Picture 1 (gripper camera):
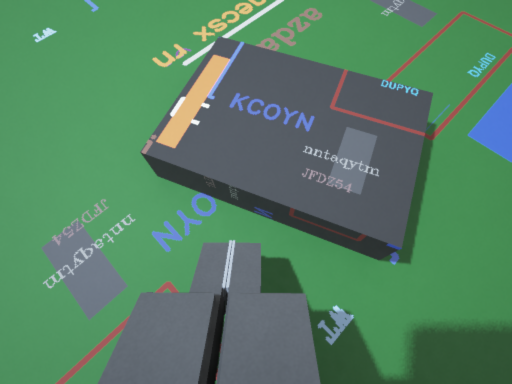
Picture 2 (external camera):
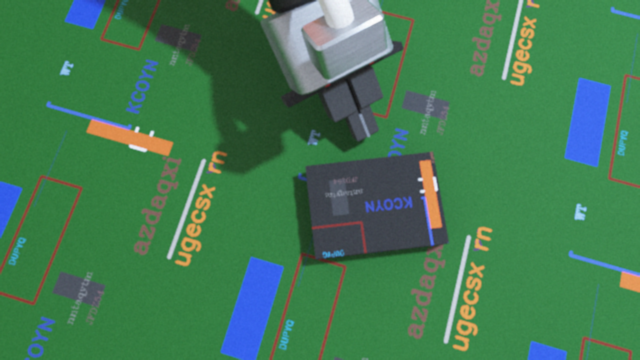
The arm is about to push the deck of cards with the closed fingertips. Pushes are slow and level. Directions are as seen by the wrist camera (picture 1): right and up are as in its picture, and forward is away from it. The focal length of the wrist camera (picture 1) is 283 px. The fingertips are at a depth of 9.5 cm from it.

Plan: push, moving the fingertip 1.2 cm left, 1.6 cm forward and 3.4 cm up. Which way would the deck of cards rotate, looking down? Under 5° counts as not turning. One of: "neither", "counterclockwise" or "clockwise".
clockwise
